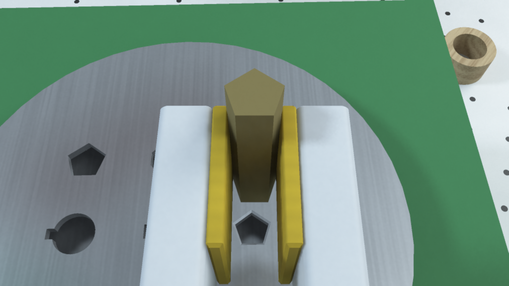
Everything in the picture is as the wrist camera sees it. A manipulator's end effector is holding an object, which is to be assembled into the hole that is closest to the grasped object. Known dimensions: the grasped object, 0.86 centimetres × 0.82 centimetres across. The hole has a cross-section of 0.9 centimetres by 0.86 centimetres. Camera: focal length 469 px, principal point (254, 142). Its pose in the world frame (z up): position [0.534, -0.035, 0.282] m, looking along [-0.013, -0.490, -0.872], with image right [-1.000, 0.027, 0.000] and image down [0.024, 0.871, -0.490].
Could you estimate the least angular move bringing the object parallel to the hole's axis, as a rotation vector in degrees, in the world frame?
[0, 0, 0]
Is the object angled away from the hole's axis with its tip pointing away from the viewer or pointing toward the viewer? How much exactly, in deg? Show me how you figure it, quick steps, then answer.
Tip at (254, 185)
30 mm back along its center line: (254, 99)
If it were straight, that would be at (254, 99)
The difference has a component of 0.0 px toward the viewer
At about 5.75 px/mm, that's 0.0 / 5.75 = 0.0 mm
Its rear end leans asin(0.0 / 30) = 0° that way
So: 0°
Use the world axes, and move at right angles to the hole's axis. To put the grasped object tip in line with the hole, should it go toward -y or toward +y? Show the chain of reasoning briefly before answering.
Move to the right ≈ -0.6 mm, along [-1.00, 0.02, 0.00]
Move away from the viewer ≈ 2.7 mm, along [-0.02, -1.00, 0.00]
y: -0.6 × 0.02 + 2.7 × -1.0 = -2.7 mm
So: -y
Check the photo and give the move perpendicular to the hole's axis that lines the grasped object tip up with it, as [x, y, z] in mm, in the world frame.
[0.6, -2.7, 0.0]
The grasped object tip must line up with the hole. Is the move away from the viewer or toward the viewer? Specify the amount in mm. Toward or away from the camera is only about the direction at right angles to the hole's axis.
2.7 mm away
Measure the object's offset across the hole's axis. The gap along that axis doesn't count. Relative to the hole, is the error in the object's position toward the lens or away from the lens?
Toward the lens
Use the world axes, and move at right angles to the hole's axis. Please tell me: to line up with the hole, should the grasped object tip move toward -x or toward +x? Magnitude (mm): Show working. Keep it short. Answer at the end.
Move to the right ≈ -0.6 mm, along [-1.00, 0.02, 0.00]
Move away from the viewer ≈ 2.7 mm, along [-0.02, -1.00, 0.00]
x: -0.6 × -1.0 + 2.7 × -0.02 = 0.5 mm
So: 0.5 mm +x
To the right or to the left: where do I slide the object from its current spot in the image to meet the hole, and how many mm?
To the left, 0.6 mm
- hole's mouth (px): (252, 228)
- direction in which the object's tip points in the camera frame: [0.00, 0.49, 0.87]
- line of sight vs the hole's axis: 19°
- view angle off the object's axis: 24°
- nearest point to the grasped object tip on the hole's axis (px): (251, 172)
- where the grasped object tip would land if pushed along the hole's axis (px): (254, 238)
